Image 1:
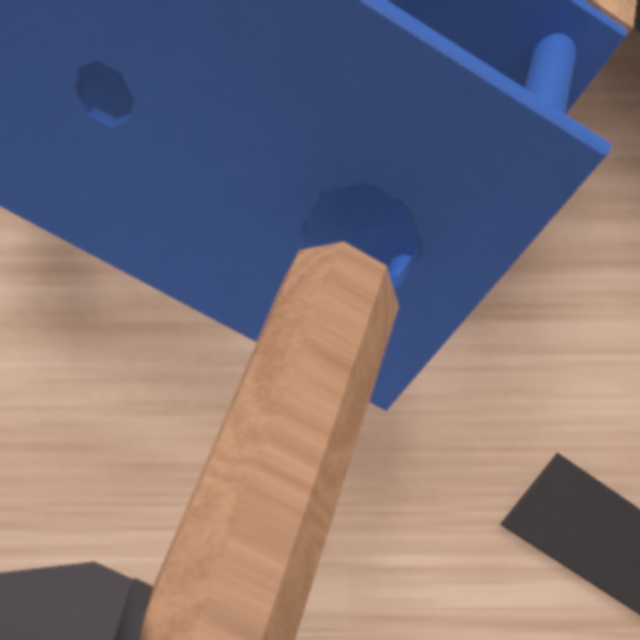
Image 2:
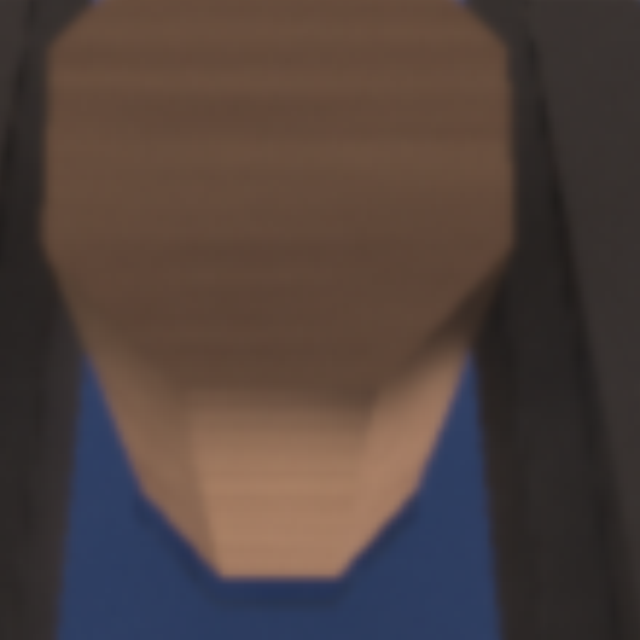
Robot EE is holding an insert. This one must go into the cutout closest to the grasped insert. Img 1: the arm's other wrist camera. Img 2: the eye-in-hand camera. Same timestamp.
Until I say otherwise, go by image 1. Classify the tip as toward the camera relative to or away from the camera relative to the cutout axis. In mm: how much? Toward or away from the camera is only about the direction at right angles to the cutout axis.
0.0 mm
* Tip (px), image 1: (339, 295)
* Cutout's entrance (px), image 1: (360, 241)
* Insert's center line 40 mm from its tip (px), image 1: (233, 582)
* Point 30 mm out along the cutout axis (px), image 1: (294, 421)
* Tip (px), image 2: (278, 429)
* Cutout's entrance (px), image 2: (275, 452)
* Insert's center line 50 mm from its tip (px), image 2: (278, 253)
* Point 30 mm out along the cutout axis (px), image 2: (274, 374)
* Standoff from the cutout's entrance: 10.1 mm
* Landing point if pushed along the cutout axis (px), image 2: (278, 452)
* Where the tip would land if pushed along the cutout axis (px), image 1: (359, 240)
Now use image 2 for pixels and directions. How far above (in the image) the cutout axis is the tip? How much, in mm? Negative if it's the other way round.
0.0
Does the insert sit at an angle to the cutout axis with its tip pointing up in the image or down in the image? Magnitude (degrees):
0°
